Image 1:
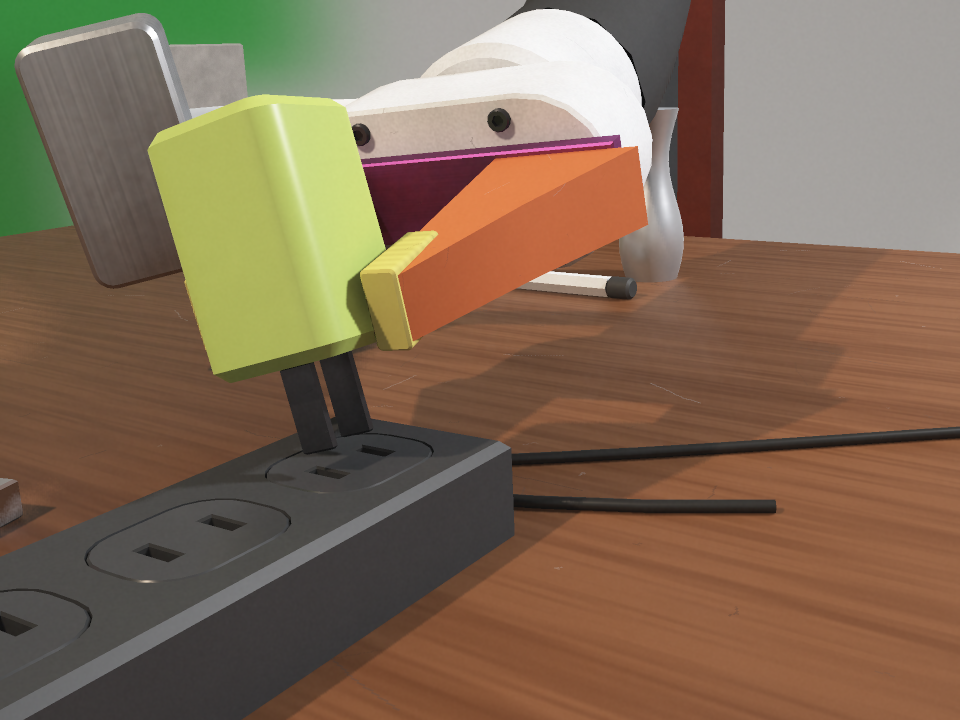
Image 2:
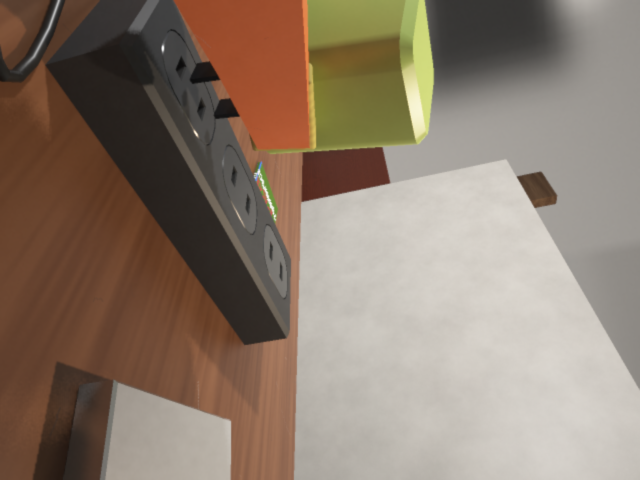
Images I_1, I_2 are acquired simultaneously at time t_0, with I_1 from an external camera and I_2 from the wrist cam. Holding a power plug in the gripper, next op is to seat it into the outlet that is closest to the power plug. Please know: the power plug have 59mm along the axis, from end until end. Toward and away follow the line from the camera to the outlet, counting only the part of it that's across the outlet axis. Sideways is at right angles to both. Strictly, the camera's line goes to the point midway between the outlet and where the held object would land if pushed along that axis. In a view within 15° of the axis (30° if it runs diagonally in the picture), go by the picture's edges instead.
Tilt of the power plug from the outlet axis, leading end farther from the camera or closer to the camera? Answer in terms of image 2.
farther
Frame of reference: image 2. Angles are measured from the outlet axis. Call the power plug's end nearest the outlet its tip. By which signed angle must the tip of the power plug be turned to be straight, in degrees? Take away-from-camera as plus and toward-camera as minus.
-15.7°
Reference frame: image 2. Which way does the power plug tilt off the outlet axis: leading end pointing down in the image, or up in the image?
up
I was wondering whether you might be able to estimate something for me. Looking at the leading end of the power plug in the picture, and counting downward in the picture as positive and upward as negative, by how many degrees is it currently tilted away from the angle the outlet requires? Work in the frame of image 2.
-5.6°
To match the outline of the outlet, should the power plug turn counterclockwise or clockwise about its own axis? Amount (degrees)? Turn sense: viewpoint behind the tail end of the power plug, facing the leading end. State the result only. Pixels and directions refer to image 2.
clockwise, 10.9°
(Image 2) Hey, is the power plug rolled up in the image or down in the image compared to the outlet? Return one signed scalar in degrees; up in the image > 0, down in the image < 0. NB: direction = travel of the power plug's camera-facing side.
-10.9
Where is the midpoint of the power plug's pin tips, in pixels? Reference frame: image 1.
(340, 442)
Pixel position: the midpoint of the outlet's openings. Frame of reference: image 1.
(350, 461)
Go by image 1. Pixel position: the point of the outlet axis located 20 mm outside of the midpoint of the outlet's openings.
(342, 353)
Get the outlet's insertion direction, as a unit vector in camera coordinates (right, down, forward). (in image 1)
[0.04, 0.97, 0.26]
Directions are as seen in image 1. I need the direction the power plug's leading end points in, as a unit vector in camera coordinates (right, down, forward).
[0.27, 0.96, 0.07]
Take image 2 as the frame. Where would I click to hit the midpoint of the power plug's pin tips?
(205, 92)
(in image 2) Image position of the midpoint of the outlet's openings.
(191, 89)
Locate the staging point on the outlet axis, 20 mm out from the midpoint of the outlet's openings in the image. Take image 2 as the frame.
(260, 71)
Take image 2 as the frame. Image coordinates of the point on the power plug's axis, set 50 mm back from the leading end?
(383, 69)
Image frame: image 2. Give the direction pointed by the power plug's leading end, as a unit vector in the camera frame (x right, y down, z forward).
[-0.93, -0.01, 0.36]
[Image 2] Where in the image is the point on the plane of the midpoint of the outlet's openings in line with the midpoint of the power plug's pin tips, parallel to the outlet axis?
(193, 95)
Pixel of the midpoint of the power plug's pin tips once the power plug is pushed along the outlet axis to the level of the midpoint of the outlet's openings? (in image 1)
(341, 462)
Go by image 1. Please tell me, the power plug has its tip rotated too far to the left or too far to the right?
Too far to the right.
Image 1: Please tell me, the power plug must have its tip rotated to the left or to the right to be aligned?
To the left.
